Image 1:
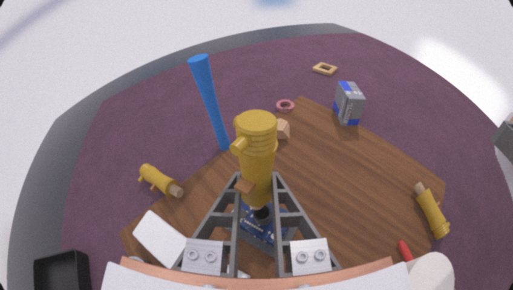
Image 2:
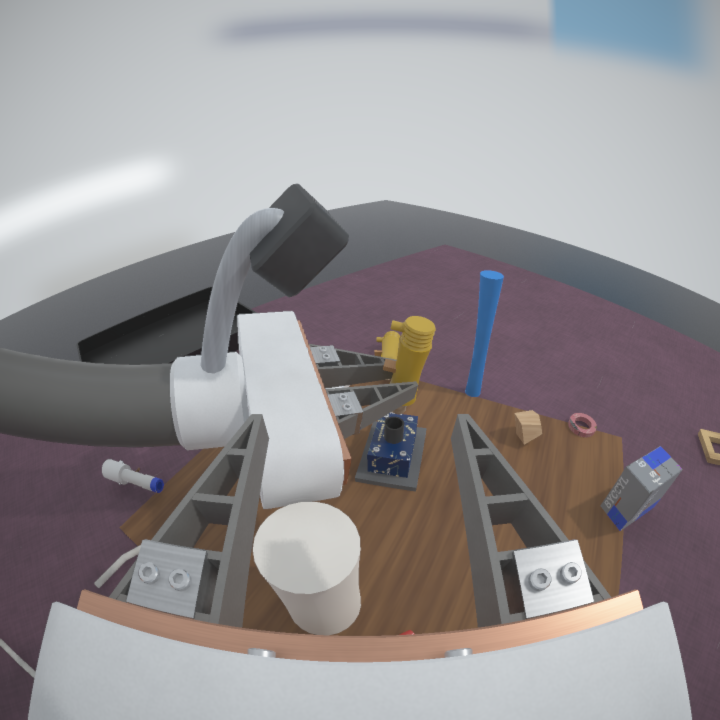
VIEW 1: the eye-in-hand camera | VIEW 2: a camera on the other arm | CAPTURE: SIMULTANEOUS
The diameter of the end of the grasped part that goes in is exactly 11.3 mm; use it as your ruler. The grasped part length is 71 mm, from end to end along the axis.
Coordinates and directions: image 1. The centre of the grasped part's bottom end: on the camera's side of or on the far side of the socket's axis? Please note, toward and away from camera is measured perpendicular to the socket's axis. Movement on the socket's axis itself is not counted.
far side
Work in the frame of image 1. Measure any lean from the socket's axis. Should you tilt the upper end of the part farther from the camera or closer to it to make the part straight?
closer
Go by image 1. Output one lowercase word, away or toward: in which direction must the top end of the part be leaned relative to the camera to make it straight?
toward
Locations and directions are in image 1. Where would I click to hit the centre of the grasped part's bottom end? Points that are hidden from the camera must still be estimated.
(256, 203)
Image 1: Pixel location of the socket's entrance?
(261, 212)
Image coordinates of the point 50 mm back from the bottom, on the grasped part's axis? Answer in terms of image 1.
(256, 153)
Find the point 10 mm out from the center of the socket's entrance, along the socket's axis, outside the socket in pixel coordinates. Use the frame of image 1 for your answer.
(260, 207)
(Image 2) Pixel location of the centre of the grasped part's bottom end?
(397, 408)
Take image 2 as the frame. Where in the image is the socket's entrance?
(394, 423)
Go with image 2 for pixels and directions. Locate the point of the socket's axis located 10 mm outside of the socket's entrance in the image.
(394, 412)
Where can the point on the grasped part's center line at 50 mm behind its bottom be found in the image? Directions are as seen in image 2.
(413, 352)
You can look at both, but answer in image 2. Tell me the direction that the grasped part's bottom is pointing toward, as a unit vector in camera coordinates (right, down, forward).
[-0.14, 0.79, 0.60]
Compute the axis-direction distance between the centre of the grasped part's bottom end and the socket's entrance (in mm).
10 mm
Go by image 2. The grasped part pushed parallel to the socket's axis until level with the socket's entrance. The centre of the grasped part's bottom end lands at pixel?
(396, 419)
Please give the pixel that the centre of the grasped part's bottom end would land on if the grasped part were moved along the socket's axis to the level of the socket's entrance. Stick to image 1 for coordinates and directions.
(257, 208)
